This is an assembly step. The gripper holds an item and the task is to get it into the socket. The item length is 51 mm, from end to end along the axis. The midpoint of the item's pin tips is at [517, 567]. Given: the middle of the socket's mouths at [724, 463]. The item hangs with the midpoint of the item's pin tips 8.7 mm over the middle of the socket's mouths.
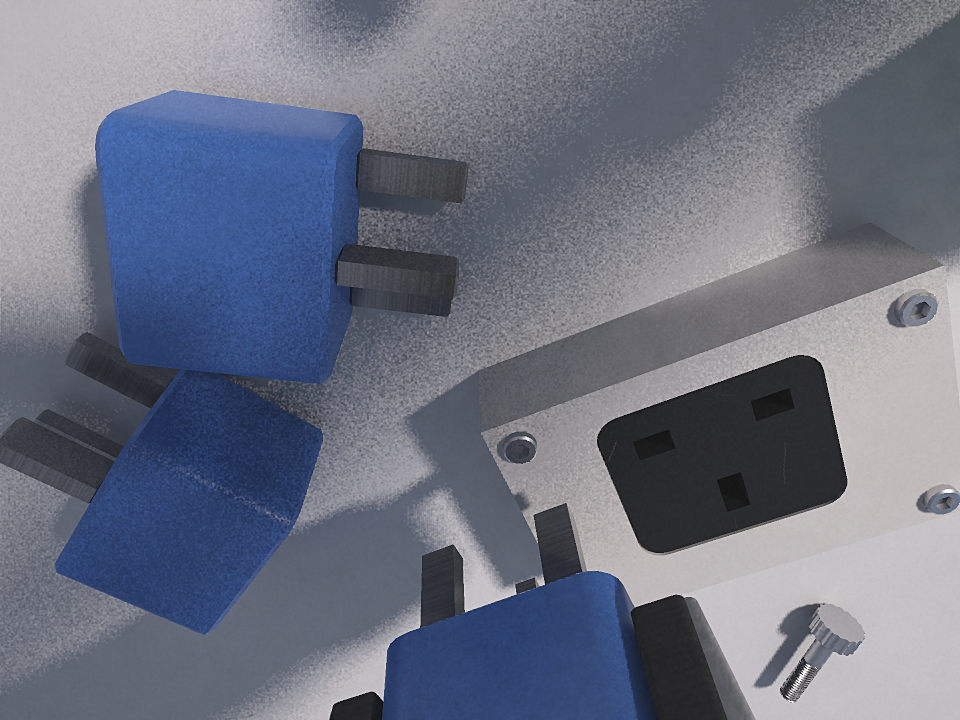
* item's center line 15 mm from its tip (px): [526, 636]
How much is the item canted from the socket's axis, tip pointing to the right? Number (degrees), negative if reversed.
-1.0
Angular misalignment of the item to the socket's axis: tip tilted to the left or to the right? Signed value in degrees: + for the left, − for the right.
1.0
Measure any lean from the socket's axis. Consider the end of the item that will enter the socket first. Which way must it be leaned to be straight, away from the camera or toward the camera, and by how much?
Away from the camera, 2.9°
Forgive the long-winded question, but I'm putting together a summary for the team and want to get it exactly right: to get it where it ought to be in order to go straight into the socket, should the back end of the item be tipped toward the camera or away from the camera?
Toward
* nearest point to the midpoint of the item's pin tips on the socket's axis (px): [741, 494]
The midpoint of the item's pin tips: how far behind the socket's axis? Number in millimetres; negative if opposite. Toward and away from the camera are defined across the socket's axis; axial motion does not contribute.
4.1
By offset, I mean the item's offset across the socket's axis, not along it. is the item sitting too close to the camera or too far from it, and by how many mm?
too far from the camera, 4.1 mm
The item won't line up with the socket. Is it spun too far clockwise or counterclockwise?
It's spun 1.5° too far counterclockwise.
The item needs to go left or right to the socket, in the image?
Right
